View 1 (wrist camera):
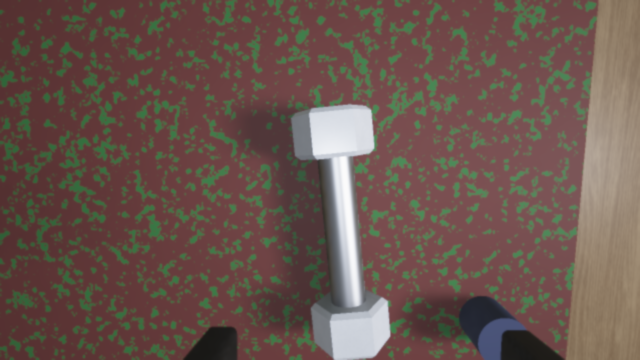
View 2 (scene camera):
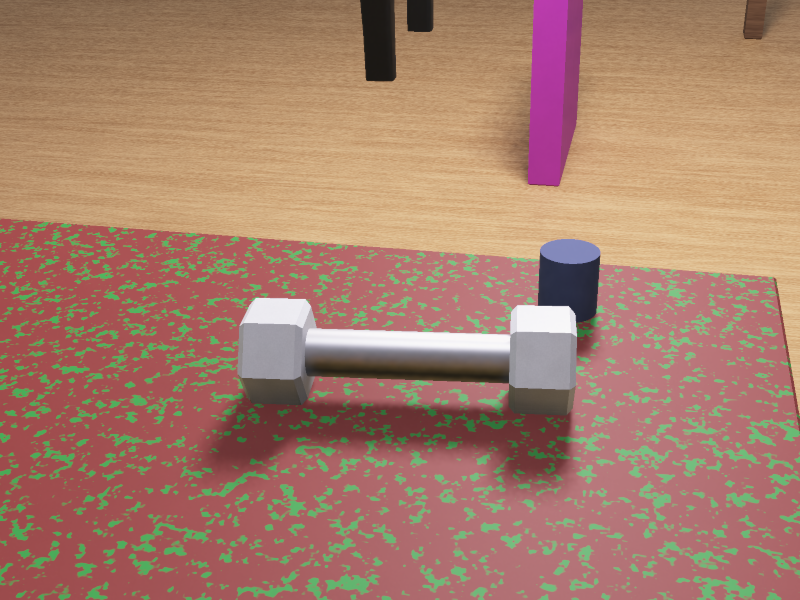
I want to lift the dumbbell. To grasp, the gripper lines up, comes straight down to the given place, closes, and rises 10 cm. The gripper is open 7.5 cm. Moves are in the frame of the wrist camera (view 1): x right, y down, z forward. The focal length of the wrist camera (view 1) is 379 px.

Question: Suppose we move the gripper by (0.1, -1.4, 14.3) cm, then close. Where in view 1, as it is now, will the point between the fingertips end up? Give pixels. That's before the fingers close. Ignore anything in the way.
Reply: (342, 231)

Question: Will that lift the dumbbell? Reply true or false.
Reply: false
